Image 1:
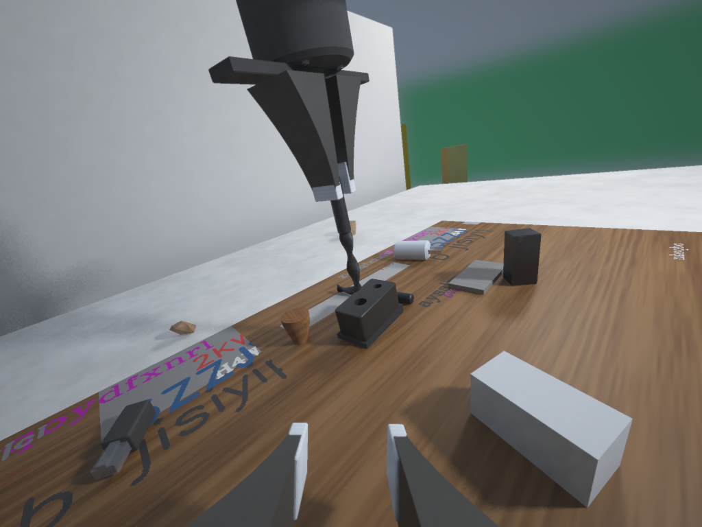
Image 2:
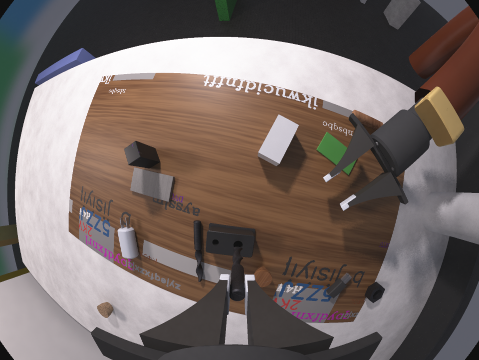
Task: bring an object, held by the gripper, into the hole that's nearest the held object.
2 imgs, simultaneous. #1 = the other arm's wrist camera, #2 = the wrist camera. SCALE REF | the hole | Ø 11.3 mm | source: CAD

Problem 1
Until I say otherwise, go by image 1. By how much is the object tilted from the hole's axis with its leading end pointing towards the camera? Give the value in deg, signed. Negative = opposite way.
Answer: 0
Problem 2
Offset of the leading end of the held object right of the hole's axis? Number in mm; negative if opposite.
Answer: 0.2
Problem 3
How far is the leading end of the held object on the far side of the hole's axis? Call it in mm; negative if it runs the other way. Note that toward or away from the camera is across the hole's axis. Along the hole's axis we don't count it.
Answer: -0.1
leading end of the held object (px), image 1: (357, 289)
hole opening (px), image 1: (360, 301)
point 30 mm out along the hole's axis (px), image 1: (353, 270)
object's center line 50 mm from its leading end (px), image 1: (345, 233)
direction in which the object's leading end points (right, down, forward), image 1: [0.20, 0.89, 0.40]
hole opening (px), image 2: (238, 245)
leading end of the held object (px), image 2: (238, 248)
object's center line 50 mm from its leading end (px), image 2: (237, 268)
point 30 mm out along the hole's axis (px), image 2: (238, 254)
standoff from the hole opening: 12.4 mm
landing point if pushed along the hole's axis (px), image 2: (238, 245)
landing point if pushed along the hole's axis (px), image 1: (360, 301)
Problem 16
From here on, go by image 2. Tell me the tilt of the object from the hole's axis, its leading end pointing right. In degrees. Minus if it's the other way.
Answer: 0
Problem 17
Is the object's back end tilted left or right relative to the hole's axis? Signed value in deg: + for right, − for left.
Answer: 0
